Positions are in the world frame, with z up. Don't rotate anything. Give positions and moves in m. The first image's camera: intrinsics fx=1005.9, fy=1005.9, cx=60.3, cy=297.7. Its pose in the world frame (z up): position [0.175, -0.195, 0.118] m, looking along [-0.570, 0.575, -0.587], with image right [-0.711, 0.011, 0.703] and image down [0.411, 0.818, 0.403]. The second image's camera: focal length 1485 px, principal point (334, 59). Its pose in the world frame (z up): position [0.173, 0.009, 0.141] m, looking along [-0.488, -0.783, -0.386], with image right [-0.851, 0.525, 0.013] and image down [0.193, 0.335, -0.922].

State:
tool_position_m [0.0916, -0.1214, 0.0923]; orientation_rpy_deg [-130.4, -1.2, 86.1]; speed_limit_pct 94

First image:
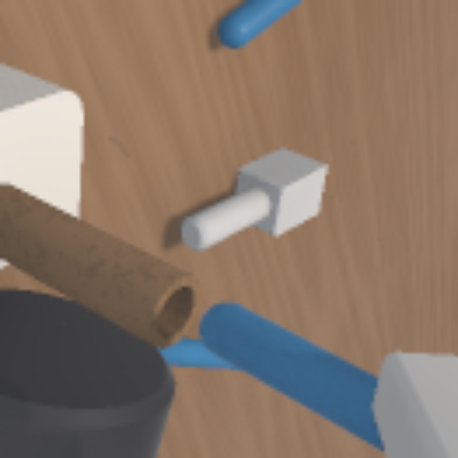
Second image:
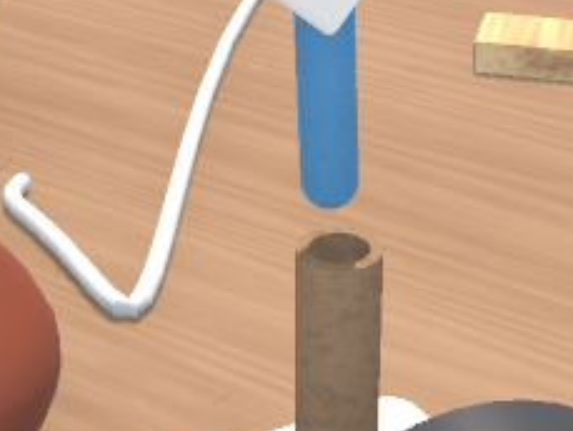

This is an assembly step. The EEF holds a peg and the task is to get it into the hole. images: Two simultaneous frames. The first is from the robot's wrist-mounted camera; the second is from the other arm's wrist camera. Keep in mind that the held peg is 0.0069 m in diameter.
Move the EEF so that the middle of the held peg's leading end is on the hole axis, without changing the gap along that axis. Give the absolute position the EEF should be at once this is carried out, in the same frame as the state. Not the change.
[0.0914, -0.1197, 0.0923]
